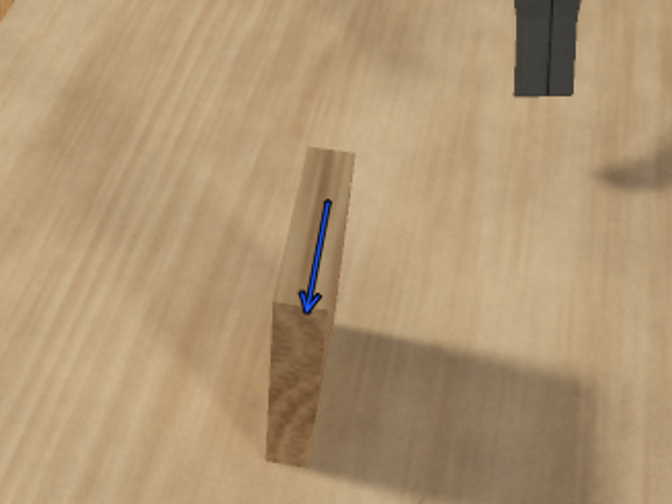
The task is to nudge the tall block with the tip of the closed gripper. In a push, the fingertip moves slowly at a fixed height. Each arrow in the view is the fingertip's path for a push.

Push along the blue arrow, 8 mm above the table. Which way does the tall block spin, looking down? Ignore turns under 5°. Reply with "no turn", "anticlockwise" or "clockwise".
no turn
